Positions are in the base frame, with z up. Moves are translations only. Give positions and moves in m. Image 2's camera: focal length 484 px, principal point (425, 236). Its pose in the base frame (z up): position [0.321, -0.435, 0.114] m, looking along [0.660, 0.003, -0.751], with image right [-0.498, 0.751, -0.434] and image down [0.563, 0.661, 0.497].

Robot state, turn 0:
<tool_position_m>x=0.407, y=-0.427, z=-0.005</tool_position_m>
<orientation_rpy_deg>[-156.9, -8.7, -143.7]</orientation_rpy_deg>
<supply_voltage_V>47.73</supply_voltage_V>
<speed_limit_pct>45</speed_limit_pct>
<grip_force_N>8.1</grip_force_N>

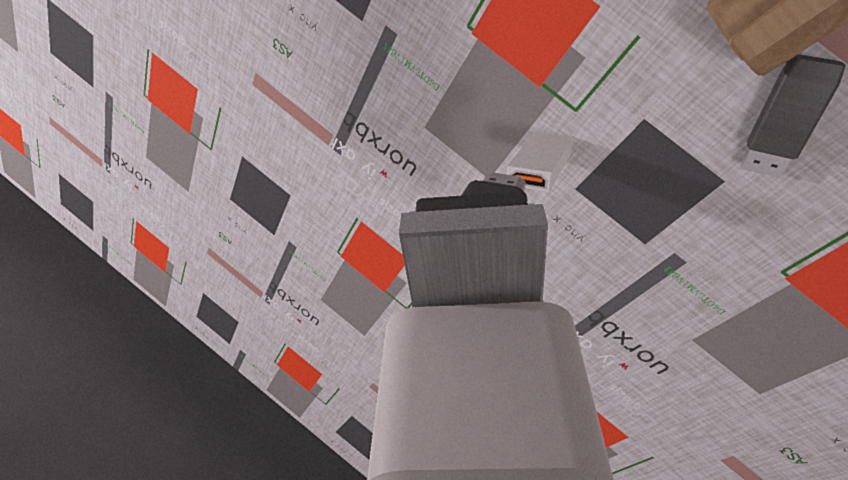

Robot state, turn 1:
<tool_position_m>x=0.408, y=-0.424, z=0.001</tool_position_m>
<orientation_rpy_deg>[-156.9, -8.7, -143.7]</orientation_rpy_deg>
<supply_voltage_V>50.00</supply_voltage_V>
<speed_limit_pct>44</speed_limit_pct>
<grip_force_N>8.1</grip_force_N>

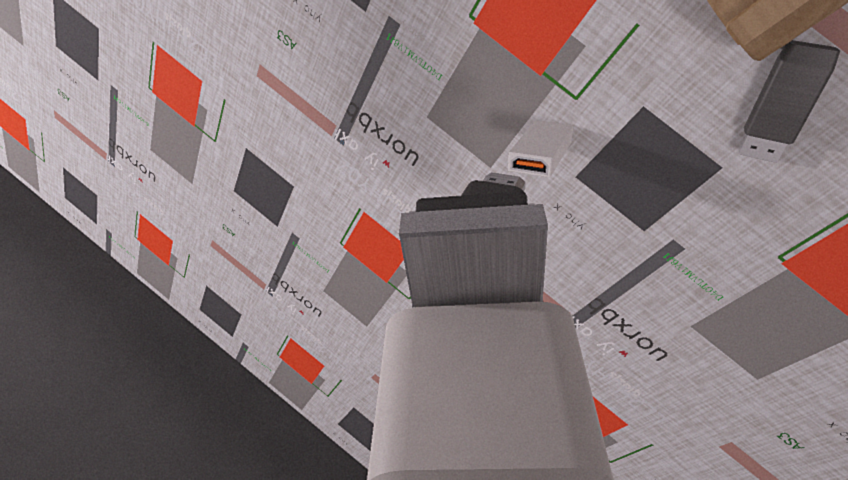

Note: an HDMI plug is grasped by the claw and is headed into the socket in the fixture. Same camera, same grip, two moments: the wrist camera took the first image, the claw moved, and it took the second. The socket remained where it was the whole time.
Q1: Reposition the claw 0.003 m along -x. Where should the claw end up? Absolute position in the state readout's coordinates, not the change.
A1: x=0.405, y=-0.424, z=0.001
